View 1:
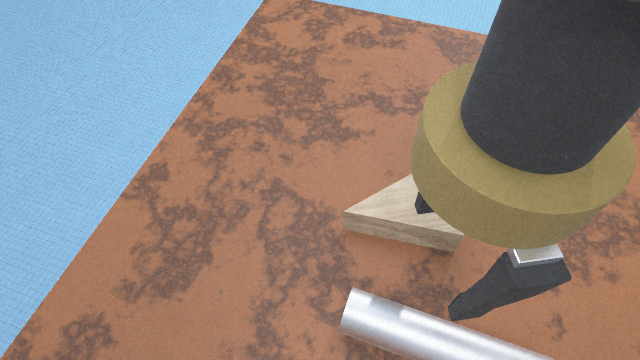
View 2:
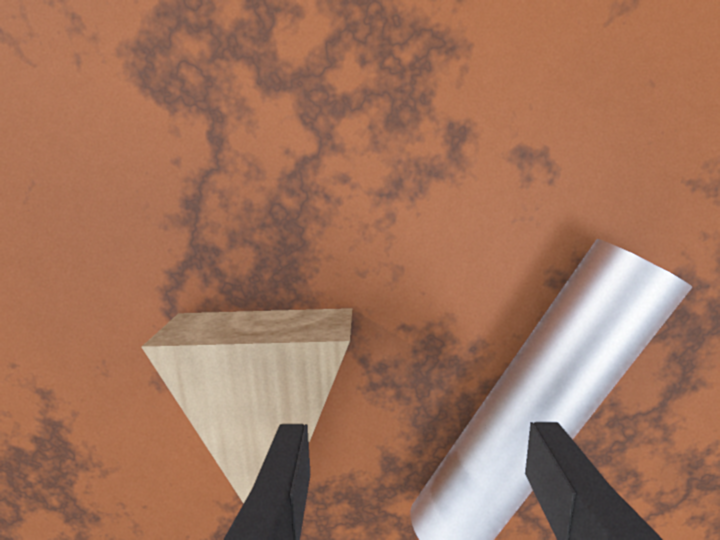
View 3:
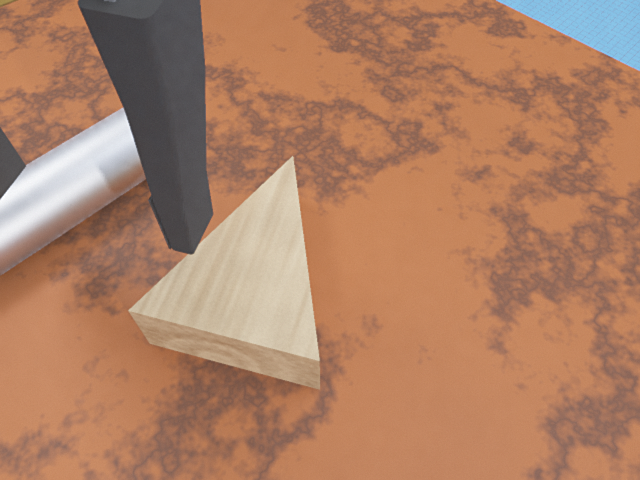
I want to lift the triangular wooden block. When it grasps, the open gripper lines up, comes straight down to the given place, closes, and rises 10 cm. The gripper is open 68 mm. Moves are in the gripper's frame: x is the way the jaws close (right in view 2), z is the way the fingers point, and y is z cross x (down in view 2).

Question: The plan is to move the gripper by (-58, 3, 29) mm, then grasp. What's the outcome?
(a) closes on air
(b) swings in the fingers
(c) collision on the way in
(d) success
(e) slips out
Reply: d

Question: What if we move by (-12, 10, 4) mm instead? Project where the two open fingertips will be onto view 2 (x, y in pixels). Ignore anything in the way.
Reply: (276, 468) and (483, 467)

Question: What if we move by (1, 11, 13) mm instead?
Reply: (319, 450) and (514, 448)
